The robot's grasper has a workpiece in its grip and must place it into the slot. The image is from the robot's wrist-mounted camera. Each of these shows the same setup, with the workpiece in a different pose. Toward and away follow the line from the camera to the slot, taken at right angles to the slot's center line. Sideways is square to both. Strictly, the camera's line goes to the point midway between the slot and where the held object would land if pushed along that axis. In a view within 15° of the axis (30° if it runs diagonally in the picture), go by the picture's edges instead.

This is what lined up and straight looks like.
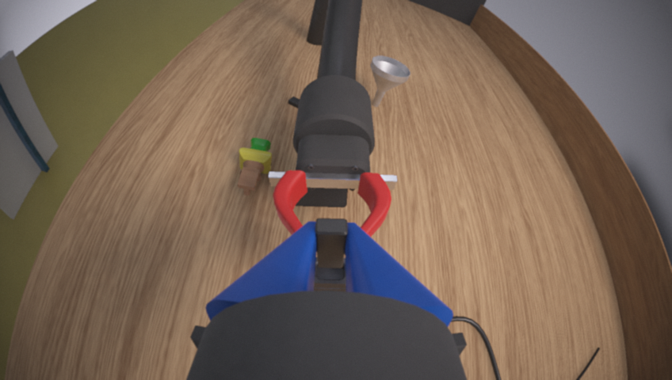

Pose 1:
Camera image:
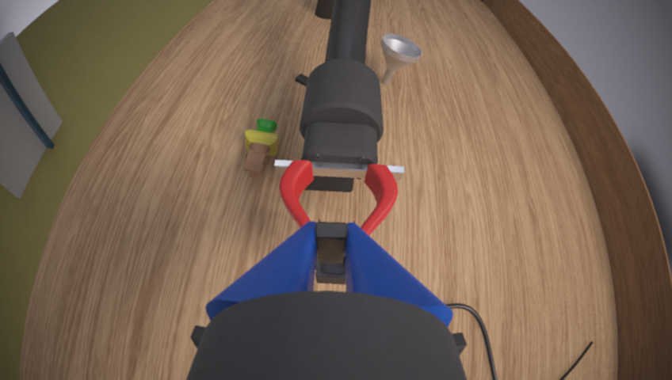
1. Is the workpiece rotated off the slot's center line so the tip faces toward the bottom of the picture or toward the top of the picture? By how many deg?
0°
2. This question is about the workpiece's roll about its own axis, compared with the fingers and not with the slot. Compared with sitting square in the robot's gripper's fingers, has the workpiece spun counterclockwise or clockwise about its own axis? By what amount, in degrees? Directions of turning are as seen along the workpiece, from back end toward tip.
0°
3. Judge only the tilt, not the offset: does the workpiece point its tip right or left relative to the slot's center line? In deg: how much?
0°
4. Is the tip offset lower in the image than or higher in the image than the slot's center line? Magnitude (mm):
higher, 0.1 mm
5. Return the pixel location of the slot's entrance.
(334, 264)
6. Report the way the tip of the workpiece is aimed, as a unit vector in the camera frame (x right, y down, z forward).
[-0.02, 0.50, 0.86]

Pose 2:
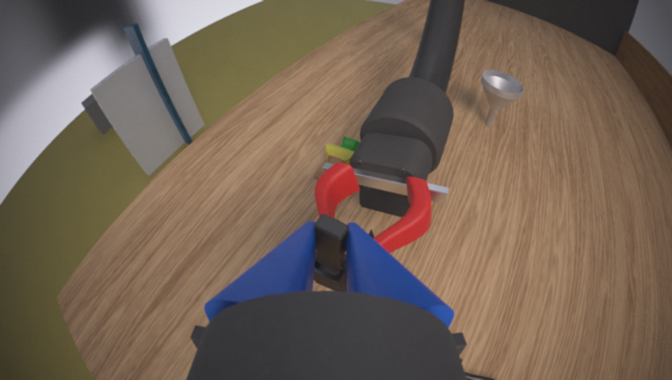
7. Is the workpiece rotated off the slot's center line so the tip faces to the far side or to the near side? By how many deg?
far side, 13°
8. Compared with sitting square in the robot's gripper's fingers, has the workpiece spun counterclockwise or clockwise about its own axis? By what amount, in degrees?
clockwise, 28°
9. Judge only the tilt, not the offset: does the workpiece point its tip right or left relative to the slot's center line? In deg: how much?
left, 11°
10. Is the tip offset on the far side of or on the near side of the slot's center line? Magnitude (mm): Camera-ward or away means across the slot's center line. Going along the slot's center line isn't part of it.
near side, 2.8 mm
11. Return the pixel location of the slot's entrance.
(328, 262)
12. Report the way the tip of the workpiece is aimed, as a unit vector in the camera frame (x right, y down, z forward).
[-0.03, 0.60, 0.80]

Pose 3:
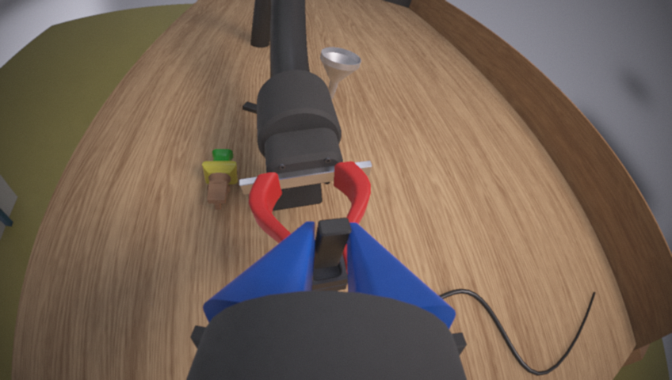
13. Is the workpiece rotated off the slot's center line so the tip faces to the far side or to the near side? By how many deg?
0°
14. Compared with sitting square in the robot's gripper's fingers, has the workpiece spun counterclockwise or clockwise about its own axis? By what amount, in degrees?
counterclockwise, 13°
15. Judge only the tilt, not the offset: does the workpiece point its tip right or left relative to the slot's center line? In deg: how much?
left, 6°
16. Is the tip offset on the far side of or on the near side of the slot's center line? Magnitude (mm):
far side, 2.3 mm
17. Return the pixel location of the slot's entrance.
(325, 268)
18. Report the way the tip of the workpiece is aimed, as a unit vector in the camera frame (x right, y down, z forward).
[-0.14, 0.59, 0.80]

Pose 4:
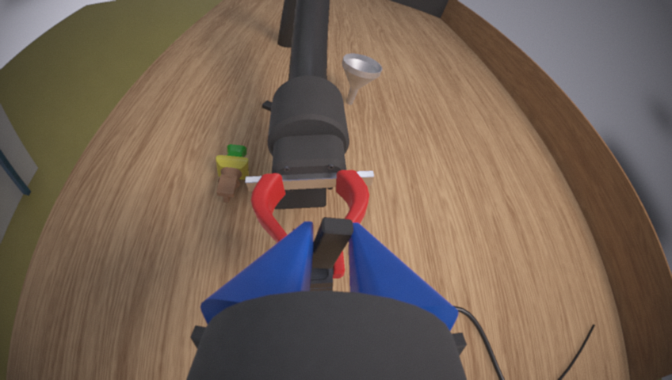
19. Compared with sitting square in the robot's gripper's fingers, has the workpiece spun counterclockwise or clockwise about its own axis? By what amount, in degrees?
counterclockwise, 4°
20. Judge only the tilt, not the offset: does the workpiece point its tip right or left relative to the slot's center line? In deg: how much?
left, 12°
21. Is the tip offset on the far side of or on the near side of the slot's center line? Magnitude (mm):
near side, 0.7 mm
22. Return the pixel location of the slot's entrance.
(313, 270)
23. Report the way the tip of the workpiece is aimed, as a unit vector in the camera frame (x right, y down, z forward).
[-0.24, 0.60, 0.76]

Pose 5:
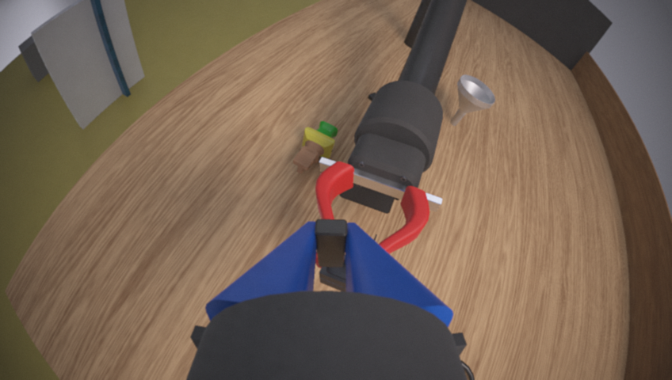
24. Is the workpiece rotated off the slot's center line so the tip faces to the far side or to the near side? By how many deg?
0°
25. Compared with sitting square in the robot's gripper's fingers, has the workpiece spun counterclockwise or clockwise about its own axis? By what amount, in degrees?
0°
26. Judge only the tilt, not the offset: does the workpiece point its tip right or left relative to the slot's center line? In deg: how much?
0°
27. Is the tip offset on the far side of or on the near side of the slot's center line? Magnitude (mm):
near side, 1.2 mm
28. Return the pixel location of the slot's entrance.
(341, 267)
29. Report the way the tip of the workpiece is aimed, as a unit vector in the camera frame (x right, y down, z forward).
[-0.02, 0.58, 0.82]

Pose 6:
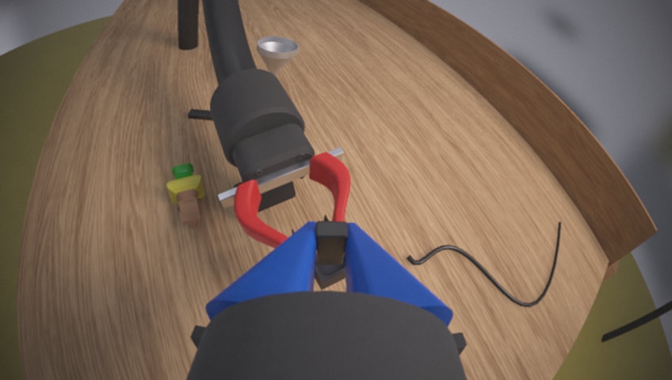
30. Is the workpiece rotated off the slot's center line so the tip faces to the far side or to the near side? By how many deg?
far side, 1°
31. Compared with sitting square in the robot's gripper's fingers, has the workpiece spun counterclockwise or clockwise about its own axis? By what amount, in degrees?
counterclockwise, 1°
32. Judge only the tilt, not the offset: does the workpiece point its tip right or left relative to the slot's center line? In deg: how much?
right, 2°
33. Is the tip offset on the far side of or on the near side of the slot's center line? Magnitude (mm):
near side, 1.1 mm
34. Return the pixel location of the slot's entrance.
(332, 261)
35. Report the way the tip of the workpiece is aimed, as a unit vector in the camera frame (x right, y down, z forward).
[-0.03, 0.53, 0.85]

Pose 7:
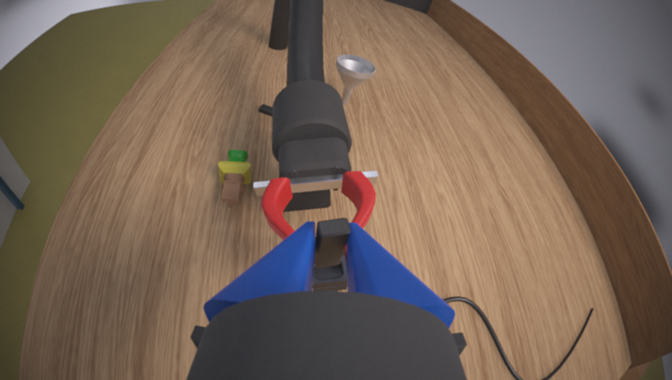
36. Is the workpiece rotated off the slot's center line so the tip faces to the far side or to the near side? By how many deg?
far side, 2°
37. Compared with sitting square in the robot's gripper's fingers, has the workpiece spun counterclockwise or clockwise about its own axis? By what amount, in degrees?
counterclockwise, 14°
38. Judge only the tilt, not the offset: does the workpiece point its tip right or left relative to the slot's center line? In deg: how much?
left, 5°
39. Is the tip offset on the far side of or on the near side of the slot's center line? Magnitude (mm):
near side, 1.8 mm
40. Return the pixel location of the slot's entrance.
(328, 269)
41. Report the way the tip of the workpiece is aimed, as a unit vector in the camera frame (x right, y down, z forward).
[-0.11, 0.58, 0.81]
